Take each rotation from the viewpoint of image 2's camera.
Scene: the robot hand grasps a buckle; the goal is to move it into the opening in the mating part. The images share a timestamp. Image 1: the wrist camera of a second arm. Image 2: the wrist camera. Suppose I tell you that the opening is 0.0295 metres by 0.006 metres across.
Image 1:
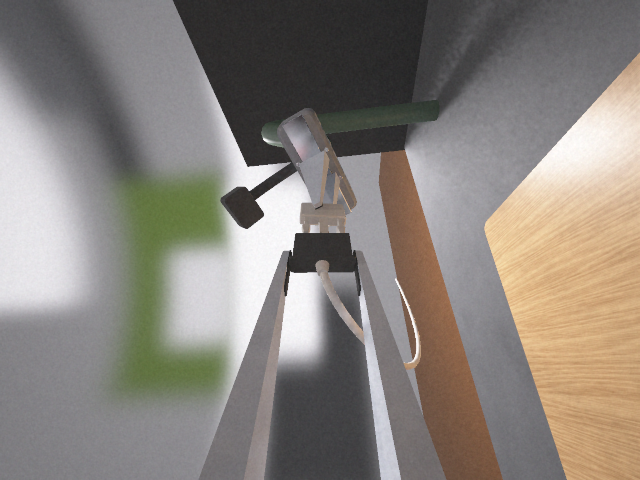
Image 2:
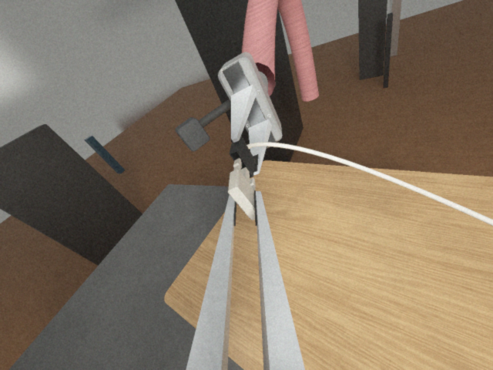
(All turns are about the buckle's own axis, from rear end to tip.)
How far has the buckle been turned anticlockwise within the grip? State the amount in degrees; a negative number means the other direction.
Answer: 31

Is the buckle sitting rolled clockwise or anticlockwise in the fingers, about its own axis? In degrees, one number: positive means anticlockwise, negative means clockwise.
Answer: 31
